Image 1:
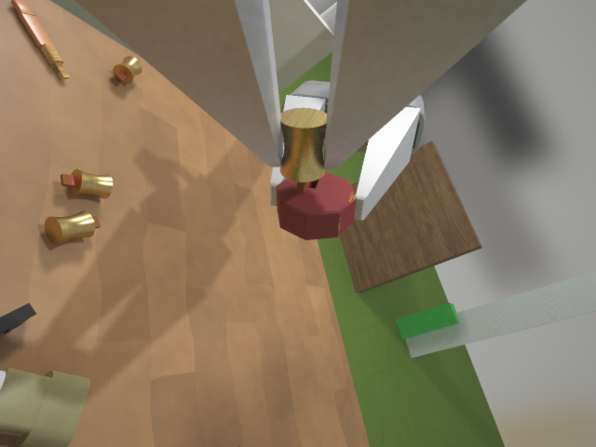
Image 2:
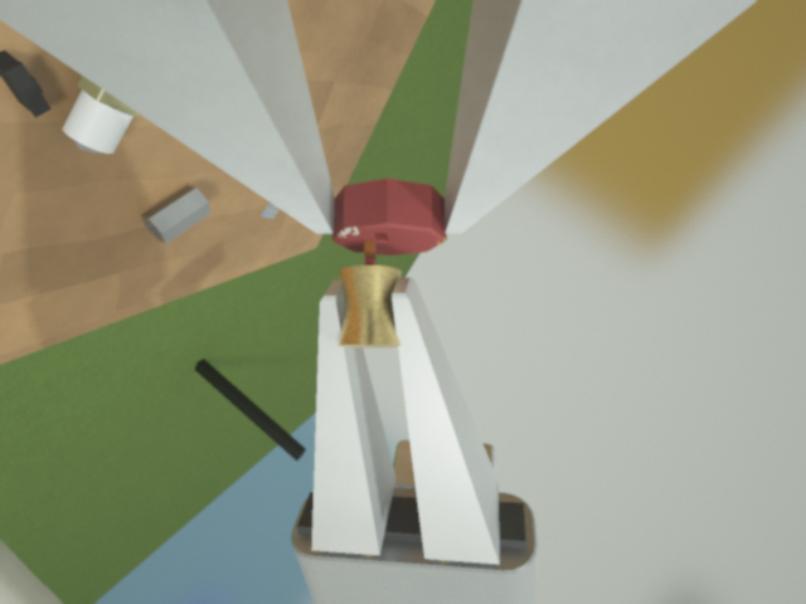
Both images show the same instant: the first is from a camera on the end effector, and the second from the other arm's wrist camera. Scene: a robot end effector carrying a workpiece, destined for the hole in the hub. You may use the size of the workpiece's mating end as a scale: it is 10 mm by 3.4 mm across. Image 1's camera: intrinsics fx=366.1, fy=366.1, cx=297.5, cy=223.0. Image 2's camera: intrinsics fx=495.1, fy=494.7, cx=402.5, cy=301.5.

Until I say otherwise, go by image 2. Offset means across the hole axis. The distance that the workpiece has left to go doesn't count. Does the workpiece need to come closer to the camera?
Yes.
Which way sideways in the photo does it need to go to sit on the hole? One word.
right
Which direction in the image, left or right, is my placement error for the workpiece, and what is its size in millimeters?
Left, 3.7 mm
